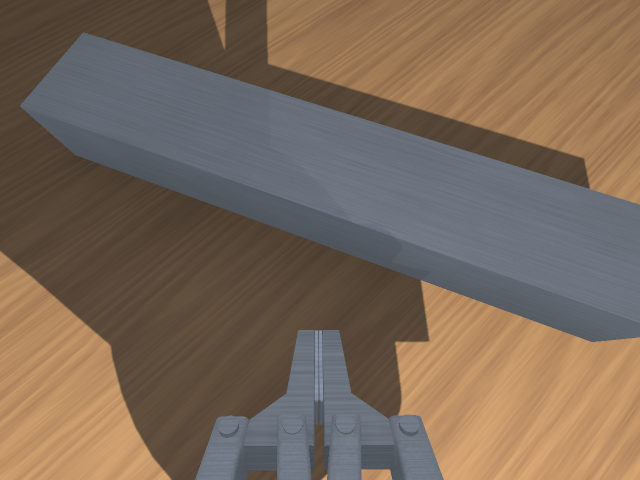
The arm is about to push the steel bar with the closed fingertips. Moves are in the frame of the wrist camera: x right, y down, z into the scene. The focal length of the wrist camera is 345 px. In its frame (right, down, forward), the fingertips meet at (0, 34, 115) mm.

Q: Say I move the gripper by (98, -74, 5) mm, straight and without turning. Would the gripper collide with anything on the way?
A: Yes

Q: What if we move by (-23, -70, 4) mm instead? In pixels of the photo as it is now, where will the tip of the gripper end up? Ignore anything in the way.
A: (253, 135)
